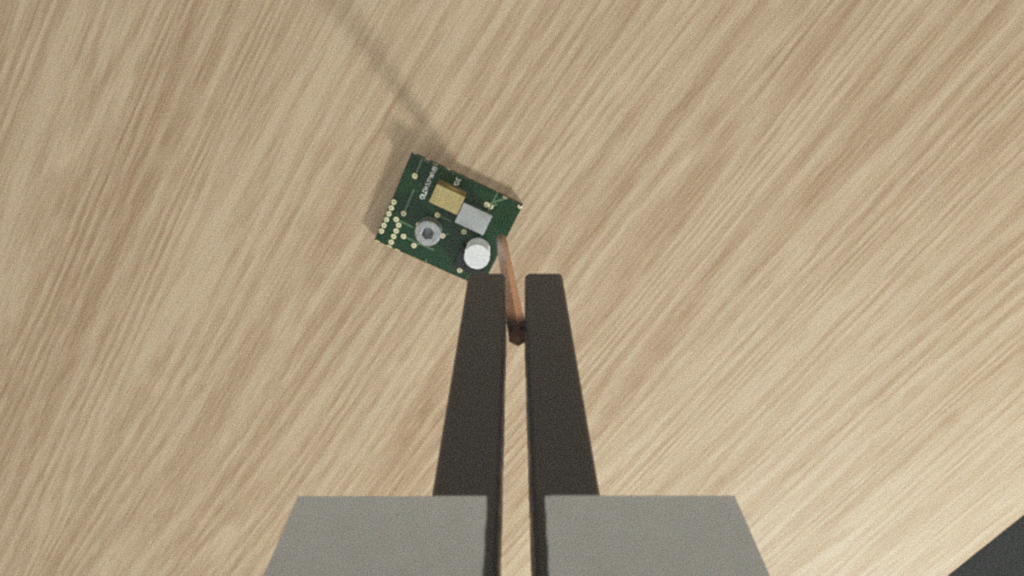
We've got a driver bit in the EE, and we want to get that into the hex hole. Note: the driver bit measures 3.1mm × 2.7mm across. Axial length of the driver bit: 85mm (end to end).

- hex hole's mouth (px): (427, 234)
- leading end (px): (500, 238)
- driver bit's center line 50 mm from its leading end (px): (508, 281)
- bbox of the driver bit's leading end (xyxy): [496, 233, 505, 244]
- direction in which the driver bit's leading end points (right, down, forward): [-0.05, -0.25, 0.97]
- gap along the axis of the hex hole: 1.7 mm
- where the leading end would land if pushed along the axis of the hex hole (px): (501, 237)
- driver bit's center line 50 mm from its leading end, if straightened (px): (499, 312)
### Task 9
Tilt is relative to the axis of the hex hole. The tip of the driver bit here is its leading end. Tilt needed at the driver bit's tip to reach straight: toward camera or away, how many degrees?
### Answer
Toward, 8°
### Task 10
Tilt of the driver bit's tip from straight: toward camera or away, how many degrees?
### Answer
Away, 8°
